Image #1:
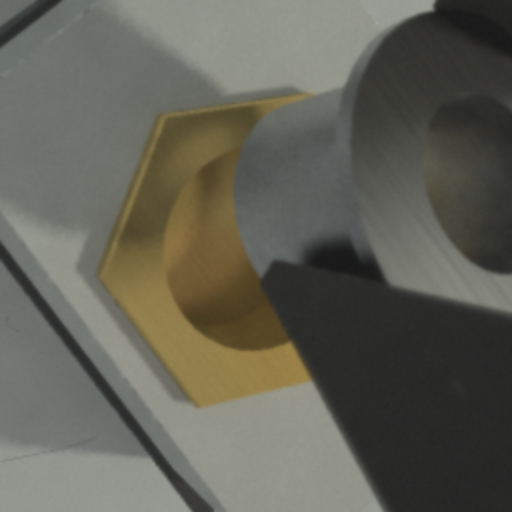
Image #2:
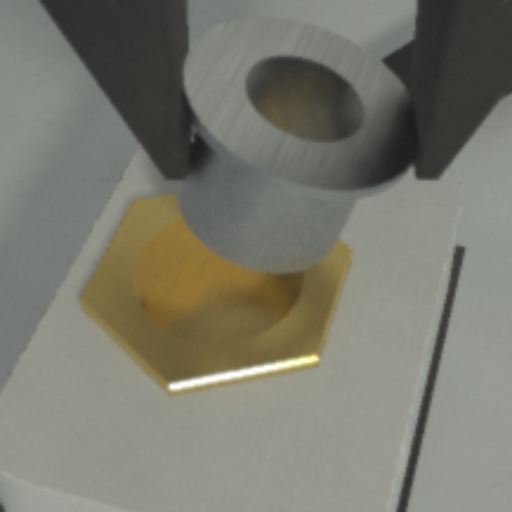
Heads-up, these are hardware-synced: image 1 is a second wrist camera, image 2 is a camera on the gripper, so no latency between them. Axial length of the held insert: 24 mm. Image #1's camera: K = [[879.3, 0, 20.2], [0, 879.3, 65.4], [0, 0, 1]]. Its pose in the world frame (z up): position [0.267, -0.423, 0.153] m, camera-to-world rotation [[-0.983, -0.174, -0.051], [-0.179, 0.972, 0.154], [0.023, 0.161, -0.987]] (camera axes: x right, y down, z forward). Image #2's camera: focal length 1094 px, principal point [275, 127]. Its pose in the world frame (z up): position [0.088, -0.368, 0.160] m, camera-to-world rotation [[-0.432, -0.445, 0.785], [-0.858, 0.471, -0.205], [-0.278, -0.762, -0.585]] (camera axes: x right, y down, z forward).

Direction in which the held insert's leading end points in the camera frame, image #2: [-0.29, 0.71, 0.64]
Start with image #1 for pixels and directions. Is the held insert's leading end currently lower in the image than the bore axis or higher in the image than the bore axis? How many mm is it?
Higher, 7 mm
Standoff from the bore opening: 13 mm
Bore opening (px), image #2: [219, 273]
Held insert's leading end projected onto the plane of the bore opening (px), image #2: [260, 259]
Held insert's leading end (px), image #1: [322, 207]
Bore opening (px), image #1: [258, 247]
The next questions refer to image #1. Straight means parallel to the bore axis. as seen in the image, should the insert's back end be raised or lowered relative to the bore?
it should be lowered.
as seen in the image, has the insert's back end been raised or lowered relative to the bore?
it's been raised.
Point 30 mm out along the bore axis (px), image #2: [211, 141]
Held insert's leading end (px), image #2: [259, 206]
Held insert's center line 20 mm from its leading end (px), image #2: [297, 116]
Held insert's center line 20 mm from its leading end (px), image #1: [457, 186]
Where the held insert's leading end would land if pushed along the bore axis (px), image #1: [268, 194]
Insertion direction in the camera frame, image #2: [0.00, 0.74, 0.68]
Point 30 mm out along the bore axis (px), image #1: [405, 300]
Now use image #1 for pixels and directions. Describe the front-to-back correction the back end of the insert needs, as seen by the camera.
Leaning toward the camera
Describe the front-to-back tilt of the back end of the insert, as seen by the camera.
Leaning away from the camera
